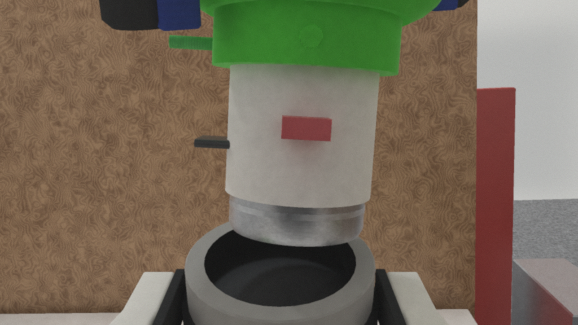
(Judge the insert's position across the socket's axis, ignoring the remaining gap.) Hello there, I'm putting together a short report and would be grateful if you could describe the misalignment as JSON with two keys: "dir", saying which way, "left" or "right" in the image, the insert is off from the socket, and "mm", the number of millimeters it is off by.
{"dir": "right", "mm": 4}

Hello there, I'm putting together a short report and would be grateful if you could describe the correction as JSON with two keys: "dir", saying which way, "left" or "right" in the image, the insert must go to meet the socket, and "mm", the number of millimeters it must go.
{"dir": "left", "mm": 4}

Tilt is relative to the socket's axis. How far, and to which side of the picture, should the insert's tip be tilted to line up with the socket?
3° to the right

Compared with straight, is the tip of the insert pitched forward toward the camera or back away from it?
The tip is pitched forward toward the camera.

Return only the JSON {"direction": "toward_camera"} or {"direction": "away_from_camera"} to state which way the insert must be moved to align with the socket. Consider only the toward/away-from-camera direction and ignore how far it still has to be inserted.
{"direction": "toward_camera"}

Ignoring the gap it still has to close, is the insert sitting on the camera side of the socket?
No
